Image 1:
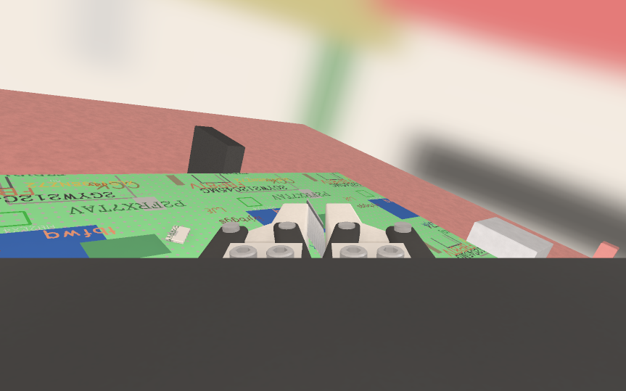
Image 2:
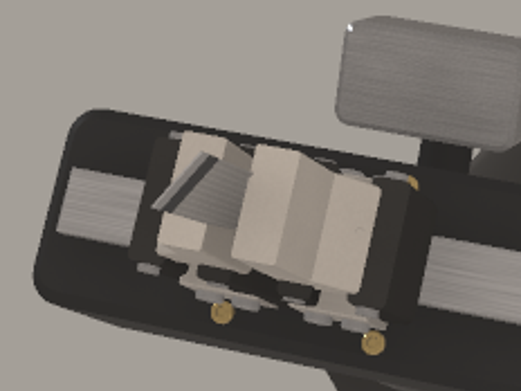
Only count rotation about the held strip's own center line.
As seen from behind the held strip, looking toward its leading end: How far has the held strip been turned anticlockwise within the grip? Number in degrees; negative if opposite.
31
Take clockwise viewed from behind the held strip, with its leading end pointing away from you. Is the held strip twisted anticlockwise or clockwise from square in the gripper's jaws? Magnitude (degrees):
31° anticlockwise
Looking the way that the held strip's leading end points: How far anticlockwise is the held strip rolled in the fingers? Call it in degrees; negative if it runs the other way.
31
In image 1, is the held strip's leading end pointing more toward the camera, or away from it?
away
